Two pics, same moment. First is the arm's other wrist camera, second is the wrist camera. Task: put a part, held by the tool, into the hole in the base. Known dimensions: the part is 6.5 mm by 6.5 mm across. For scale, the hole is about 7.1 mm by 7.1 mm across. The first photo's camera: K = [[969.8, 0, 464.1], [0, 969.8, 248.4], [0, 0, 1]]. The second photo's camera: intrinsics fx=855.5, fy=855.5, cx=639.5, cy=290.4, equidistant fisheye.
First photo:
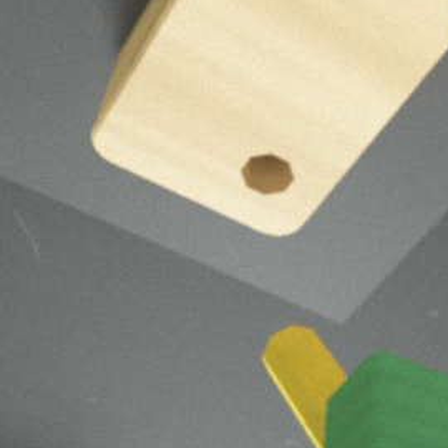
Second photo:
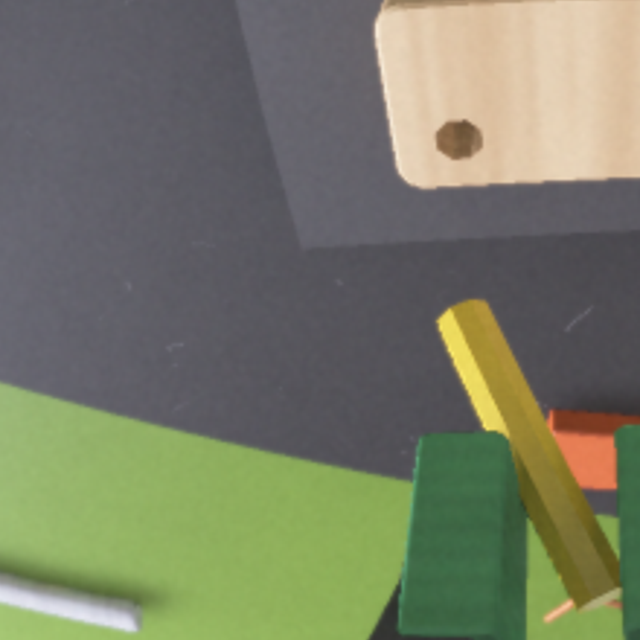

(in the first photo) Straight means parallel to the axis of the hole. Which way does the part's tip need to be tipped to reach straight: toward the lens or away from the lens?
Toward the lens, by 15°.
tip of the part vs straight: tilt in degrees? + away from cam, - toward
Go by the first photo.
+15°
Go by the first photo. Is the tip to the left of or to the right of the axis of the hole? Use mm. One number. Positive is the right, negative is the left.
4.8
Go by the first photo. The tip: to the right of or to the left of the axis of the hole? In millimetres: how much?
right, 4.8 mm
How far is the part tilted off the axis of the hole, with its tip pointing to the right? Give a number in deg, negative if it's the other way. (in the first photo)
-23
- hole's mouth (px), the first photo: (267, 174)
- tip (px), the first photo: (290, 350)
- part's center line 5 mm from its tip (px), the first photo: (306, 374)
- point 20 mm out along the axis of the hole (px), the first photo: (257, 272)
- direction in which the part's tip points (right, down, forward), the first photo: [-0.50, -0.46, 0.74]
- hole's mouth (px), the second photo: (458, 140)
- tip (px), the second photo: (463, 316)
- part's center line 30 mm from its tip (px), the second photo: (567, 528)
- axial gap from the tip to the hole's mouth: 32.5 mm
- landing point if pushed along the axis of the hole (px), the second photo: (473, 163)
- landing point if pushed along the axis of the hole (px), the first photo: (301, 179)
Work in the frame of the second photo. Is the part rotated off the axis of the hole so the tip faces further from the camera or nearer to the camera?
nearer
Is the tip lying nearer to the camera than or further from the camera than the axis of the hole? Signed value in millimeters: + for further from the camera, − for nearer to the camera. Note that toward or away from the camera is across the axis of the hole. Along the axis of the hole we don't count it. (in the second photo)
4.0
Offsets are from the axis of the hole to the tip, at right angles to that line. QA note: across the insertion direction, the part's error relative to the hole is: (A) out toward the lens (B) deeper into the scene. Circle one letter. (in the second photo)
B
